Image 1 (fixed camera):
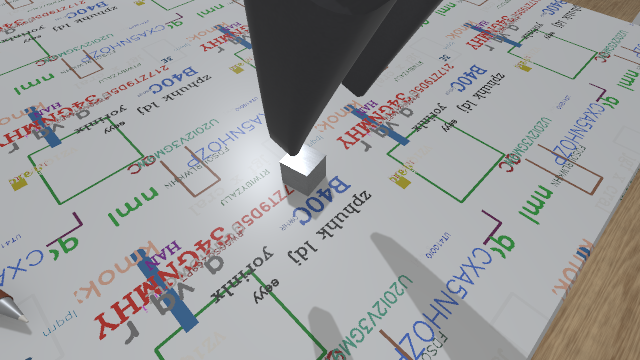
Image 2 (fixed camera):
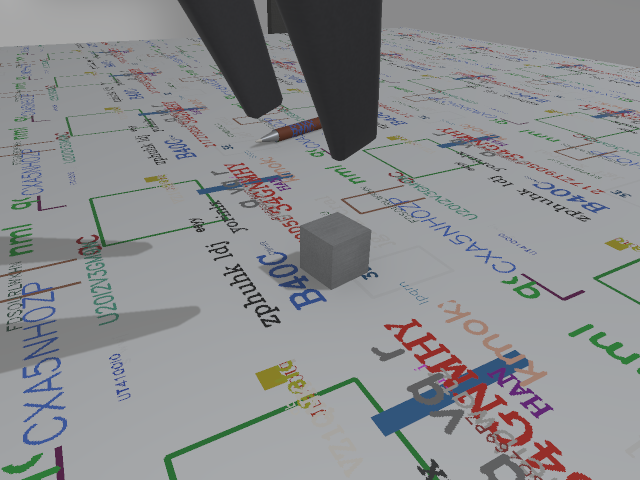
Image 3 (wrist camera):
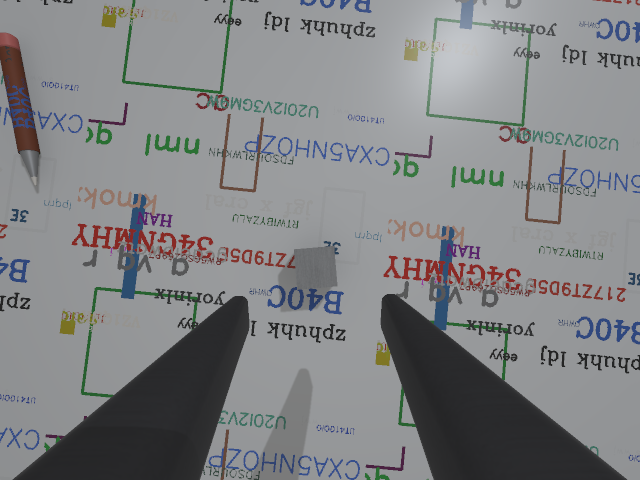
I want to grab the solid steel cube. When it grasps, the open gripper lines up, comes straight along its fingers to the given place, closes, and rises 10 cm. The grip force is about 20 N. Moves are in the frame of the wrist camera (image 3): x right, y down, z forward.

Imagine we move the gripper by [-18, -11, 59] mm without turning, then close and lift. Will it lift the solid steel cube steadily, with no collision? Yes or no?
No

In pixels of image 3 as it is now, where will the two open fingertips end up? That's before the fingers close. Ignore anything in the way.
[240, 268] and [329, 267]
